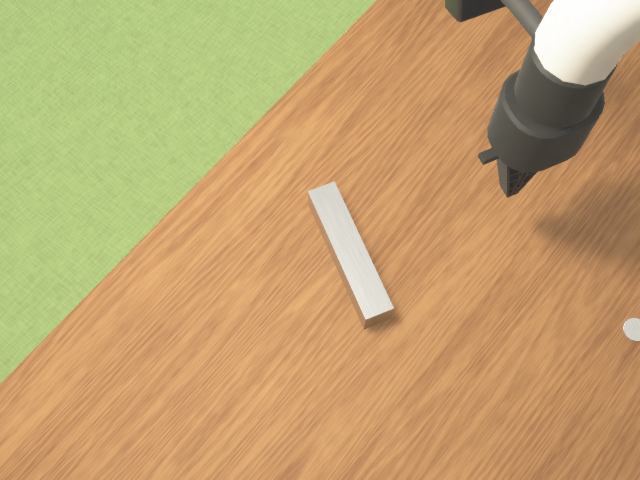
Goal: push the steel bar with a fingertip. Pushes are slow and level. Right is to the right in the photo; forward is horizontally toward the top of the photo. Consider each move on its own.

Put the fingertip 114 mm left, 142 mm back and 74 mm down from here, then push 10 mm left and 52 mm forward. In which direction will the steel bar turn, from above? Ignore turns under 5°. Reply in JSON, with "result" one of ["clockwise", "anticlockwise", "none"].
{"result": "none"}

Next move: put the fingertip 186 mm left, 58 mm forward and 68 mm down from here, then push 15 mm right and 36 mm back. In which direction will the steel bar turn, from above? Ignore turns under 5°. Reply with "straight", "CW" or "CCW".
straight

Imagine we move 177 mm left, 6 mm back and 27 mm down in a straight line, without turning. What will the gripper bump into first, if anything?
Nothing

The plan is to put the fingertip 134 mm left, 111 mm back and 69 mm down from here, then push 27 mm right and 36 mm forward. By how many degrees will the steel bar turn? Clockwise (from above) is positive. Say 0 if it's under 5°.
-22

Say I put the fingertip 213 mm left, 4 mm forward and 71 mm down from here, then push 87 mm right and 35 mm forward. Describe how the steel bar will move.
It slides, and turns clockwise by about 35° (seen from above).

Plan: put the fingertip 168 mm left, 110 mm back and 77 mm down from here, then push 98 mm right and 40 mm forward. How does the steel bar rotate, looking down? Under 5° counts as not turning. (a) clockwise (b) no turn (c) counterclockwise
c

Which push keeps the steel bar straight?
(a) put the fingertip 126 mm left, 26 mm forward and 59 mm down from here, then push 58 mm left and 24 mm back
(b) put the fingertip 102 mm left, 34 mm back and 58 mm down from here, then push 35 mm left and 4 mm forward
(b)
